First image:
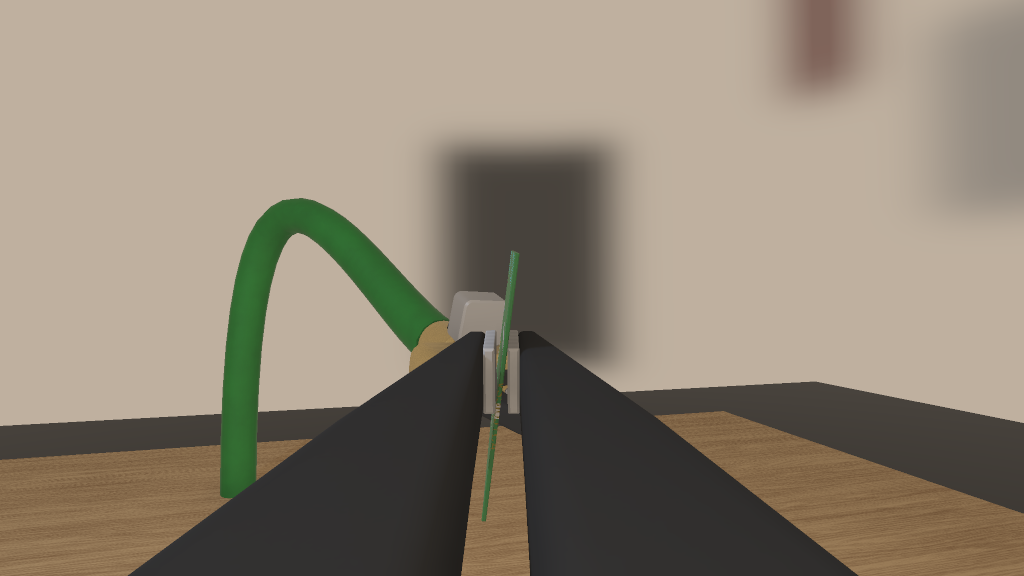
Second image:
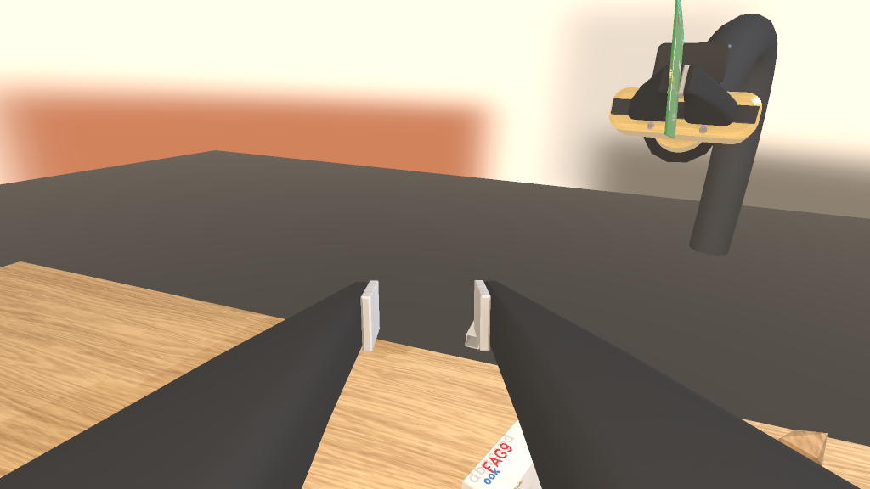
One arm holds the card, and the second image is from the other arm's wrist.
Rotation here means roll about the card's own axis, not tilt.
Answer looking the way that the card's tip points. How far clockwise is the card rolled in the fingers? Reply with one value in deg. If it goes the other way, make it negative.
7
